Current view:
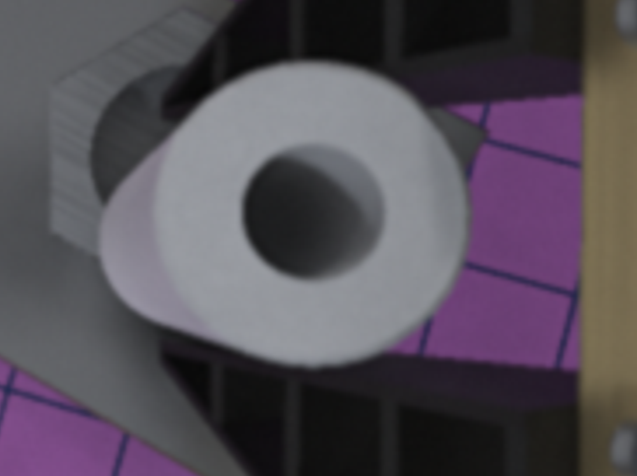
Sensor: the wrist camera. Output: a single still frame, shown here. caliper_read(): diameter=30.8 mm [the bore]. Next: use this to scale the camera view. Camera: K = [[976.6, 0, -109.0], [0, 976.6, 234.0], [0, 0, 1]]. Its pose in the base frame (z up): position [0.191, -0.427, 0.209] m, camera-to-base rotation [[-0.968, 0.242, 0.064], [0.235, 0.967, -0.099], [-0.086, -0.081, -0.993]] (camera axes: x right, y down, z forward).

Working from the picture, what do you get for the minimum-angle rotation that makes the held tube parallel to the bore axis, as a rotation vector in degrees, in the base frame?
[-3, 1, 0]
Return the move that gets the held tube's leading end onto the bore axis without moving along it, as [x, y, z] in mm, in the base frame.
[-3.1, -13.4, 1.2]
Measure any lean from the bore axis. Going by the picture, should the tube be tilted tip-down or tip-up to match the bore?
tip-up
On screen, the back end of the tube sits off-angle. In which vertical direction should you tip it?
Down
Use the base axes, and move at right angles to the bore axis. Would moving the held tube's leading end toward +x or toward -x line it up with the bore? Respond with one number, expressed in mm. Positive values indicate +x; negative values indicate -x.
-3.1
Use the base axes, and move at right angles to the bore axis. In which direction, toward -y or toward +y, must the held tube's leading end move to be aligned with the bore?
-y
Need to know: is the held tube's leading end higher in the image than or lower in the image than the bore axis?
lower
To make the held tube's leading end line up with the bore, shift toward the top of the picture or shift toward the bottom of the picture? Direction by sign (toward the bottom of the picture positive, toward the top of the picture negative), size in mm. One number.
-13.8
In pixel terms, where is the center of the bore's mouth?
(184, 157)
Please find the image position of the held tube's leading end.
(186, 240)
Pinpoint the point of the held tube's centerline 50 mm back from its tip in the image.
(258, 224)
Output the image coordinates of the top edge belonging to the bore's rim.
(184, 63)
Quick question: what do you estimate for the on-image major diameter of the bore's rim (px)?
192 px
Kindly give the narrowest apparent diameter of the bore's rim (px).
185 px
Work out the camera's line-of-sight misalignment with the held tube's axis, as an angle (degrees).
9 deg
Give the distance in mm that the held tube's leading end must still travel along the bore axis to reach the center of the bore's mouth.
Unclear when looking along the axis: probably 0 to 13 mm. A side view would settle it.
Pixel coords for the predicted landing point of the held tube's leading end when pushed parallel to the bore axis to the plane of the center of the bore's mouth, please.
(185, 240)
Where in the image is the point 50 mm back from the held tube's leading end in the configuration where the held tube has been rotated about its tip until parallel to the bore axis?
(258, 246)
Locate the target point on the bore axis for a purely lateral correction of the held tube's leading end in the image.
(185, 156)
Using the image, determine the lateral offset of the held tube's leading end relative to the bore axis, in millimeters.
13.8 mm
